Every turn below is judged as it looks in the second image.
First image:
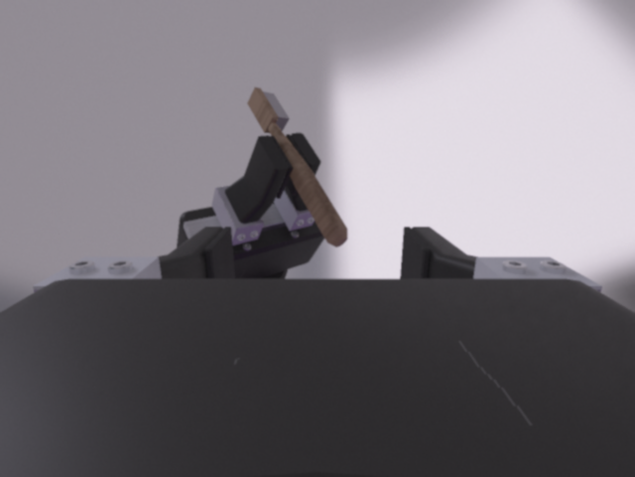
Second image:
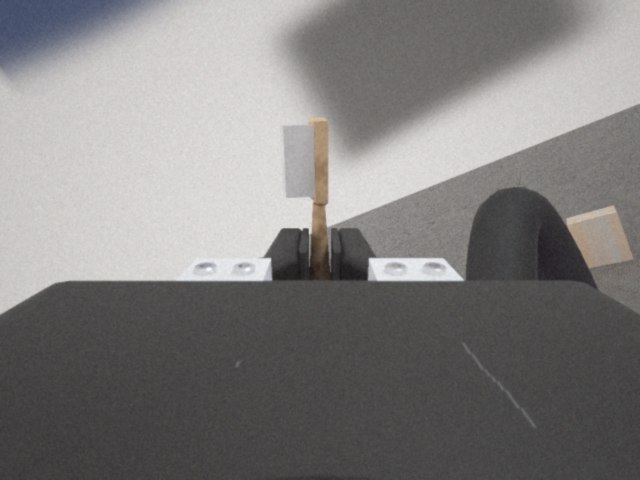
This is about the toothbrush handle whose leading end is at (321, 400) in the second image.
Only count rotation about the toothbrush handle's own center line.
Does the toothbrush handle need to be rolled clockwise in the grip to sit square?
Yes
